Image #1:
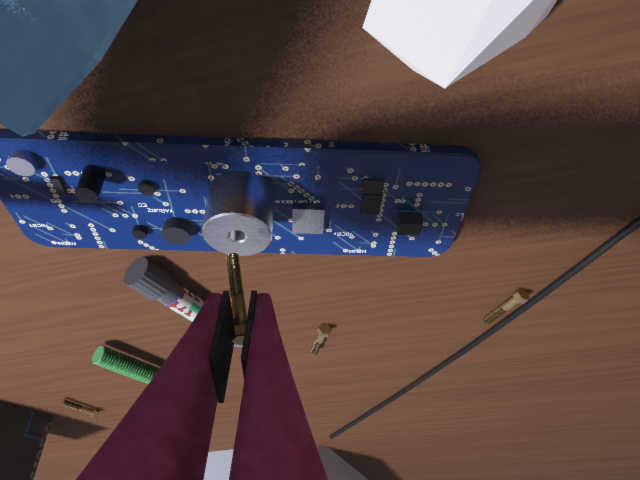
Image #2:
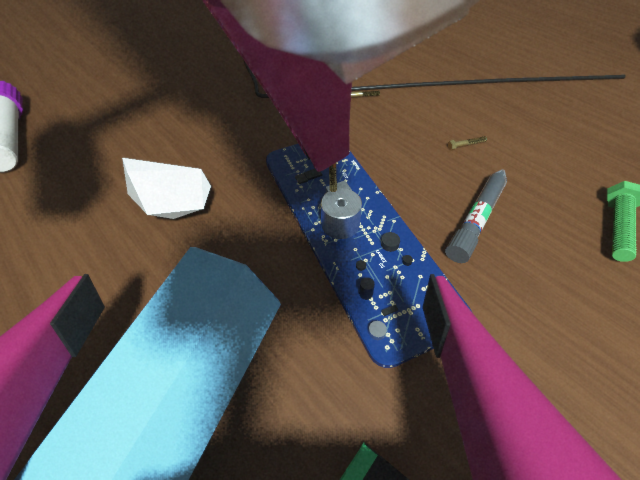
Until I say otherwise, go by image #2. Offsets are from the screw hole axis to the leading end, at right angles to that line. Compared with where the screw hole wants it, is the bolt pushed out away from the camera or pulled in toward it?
Pulled in
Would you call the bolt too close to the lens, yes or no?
Yes
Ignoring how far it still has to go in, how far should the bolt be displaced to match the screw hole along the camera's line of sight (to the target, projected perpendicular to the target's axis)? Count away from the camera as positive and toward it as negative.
+1.5 mm
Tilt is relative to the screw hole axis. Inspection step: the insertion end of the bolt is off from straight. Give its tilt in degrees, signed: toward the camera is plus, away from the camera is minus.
12°
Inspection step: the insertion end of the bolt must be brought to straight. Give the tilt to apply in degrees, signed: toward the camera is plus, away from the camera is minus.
-12°
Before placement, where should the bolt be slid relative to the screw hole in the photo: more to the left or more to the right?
It should be slid more to the right.
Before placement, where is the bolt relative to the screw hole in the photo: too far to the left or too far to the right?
It's too far to the left.
